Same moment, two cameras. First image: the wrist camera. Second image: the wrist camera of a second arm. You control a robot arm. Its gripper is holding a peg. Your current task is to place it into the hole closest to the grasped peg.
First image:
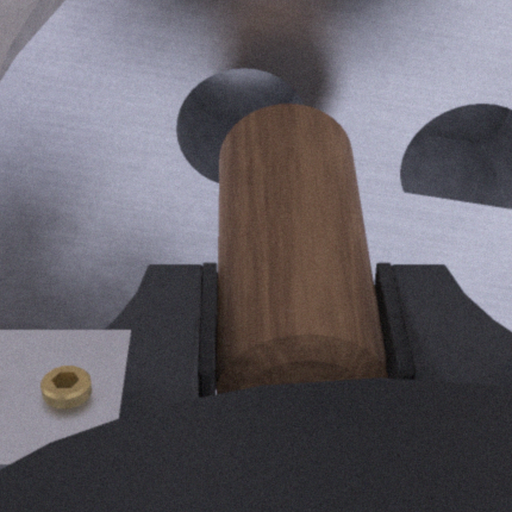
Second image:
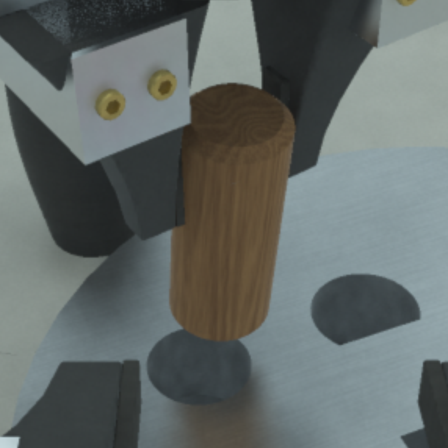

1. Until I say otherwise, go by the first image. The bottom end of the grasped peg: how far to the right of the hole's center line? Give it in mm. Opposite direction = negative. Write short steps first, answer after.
Tip at [285, 153], hole at [243, 130]
Gap along the axis ≈ 10.9 mm
Pushed straight in, it lands at [282, 118]
Its miss has a component of 39.9 px to the right
Scale that way ≈ 6.26 px/mm
Offset = 39.9 / 6.26 = 6.4 mm
Final answer: +6.4

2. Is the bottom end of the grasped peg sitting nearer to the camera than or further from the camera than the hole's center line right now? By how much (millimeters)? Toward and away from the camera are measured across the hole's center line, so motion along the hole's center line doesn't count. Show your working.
The first image: tip at [285, 153], hole at [243, 130]
The second image: tip at [218, 308], hole at [199, 364]
Let g be the gap along the axis, d the offset away from the first image's camera, and s the offset to the right in the first image
s ≈ 6.4 mm
In the first image it looks 3.4 mm out along the axis: 0.48 g + 0.88 d - 0.04 s = 3.4
In the second image it looks 11.1 mm out along the axis: 0.67 g - 0.6 d + 0.44 s = 11.1
Solving: g = 10.8 mm, d = -1.7 mm
Final answer: 1.7 mm nearer

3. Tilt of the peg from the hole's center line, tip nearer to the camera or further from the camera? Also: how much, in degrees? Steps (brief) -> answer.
Tip at [285, 153]
30 mm back along its center line: [295, 291]
If it were straight, that would be at [295, 274]
The difference has a component of 17.7 px further from the camera
At about 6.27 px/mm, that's 17.7 / 6.27 = 2.8 mm
Its tail end leans asin(2.8 / 30) = 5° that way, so its tip points nearer to the camera
Final answer: 5° nearer

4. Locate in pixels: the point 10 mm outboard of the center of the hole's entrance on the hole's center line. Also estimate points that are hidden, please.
[243, 162]

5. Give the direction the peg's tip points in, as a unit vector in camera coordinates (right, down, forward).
[0.00, -0.69, 0.72]

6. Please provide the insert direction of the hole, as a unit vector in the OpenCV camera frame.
[0.00, -0.62, 0.79]

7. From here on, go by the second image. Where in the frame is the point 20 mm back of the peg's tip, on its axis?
[224, 238]

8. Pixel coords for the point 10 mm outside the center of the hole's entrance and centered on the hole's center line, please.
[198, 330]

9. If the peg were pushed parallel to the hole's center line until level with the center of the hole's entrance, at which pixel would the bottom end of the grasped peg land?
[218, 345]

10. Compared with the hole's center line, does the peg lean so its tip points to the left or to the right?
Left

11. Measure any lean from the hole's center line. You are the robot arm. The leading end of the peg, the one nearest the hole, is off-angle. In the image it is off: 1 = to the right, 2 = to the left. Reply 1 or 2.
2

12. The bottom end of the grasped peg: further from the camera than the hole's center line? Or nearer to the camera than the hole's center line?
Further
